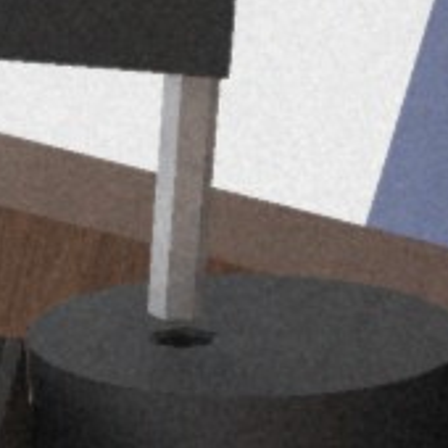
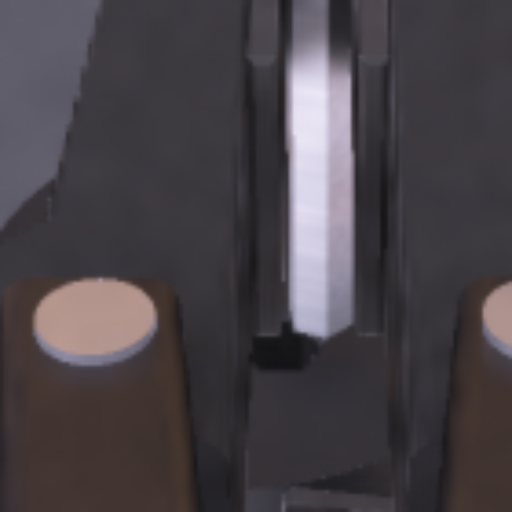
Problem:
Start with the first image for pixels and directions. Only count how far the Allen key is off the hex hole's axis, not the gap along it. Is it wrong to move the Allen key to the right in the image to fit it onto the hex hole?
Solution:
No

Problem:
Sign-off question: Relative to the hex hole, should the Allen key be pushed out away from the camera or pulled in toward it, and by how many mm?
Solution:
Out away from the camera, 2.6 mm

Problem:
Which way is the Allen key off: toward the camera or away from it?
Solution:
Toward the camera, 2.6 mm.

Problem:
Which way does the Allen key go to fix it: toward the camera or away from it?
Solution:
Away from the camera, 2.6 mm.

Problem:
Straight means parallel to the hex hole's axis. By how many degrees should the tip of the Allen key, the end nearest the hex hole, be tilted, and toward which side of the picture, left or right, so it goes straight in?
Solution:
5° to the right

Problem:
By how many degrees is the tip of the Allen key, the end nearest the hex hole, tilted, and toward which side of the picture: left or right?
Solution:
5° to the left
